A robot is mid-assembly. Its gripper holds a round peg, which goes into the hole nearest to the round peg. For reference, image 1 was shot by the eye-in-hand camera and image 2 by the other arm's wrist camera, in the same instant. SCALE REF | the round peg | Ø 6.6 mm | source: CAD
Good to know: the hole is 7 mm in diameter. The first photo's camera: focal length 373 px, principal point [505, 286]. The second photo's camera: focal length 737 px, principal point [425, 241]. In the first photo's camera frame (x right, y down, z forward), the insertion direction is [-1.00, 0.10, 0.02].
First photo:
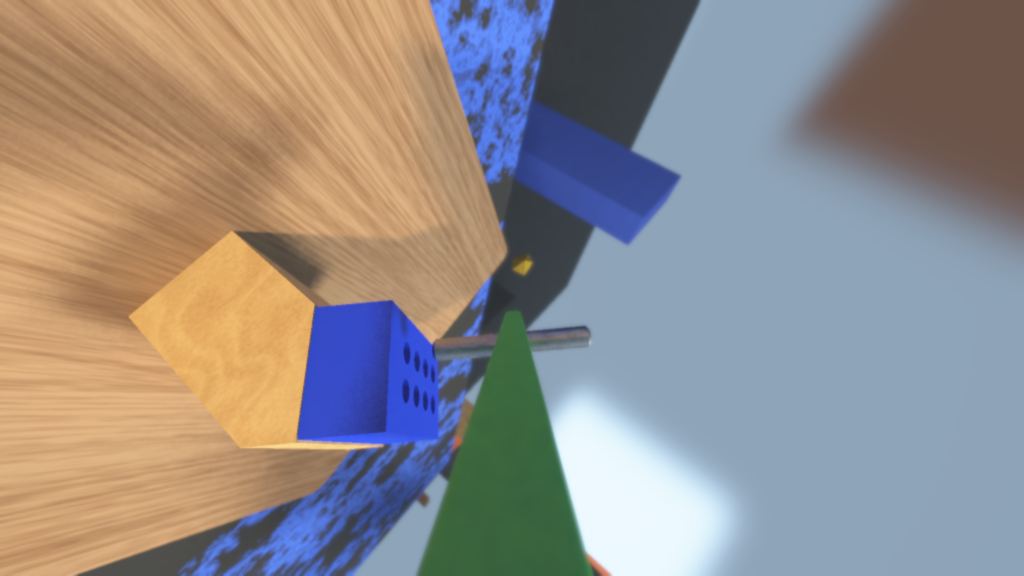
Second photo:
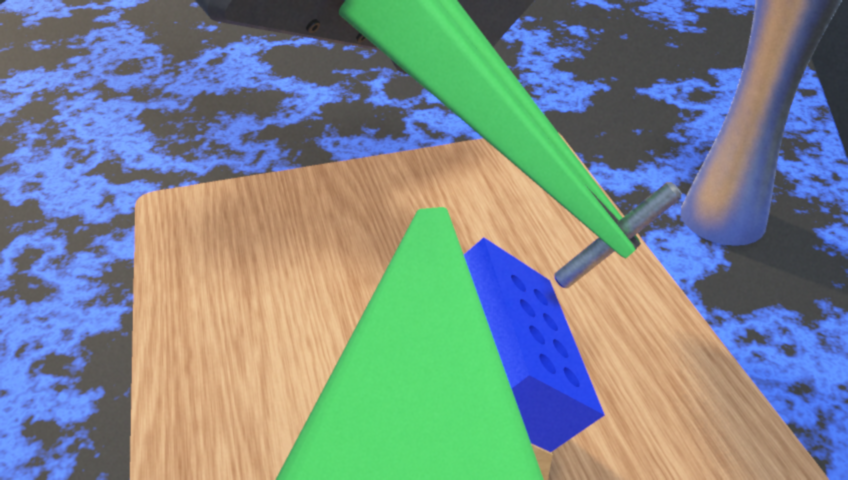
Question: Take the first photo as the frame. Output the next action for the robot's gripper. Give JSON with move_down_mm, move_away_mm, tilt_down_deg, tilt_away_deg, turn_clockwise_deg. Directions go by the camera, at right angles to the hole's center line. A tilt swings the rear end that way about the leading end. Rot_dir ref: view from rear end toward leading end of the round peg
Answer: {"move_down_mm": 0.0, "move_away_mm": 0.0, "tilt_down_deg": 0, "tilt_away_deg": 0, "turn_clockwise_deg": 0}
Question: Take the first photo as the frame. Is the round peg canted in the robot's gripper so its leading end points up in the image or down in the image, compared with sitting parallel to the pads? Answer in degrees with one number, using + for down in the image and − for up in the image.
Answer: 0
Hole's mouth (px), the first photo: [407, 353]
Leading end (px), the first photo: [433, 350]
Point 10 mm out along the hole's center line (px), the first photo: [439, 349]
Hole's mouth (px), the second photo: [540, 297]
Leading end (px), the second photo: [559, 282]
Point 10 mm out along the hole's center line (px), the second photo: [563, 279]
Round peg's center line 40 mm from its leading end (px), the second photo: [657, 203]
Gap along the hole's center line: 8.2 mm
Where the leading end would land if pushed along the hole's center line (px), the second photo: [540, 297]
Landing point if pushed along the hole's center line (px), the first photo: [407, 353]
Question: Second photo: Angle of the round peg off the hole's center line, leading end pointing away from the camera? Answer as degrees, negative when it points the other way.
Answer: 0
